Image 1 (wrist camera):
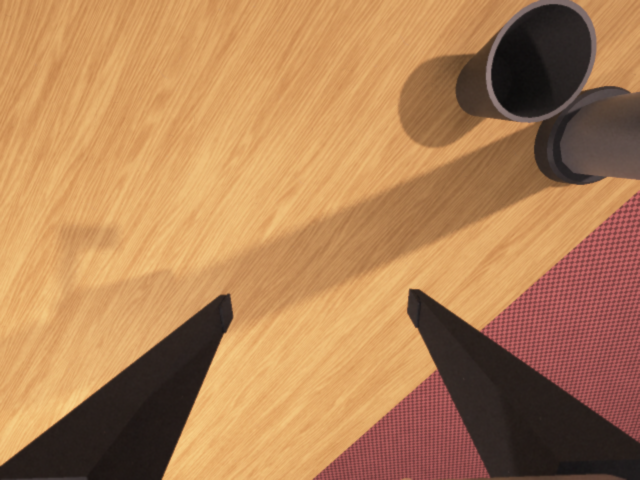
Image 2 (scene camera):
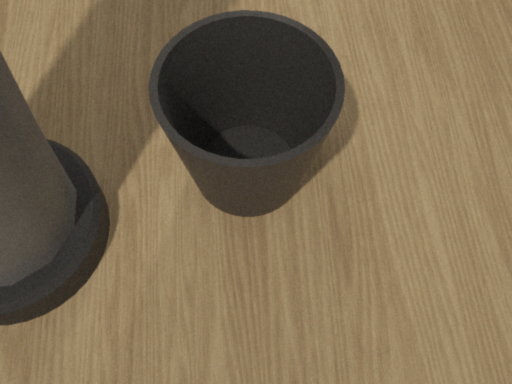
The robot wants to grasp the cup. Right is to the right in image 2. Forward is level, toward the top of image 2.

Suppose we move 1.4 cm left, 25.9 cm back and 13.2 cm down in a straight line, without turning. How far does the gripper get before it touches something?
About 18.6 cm
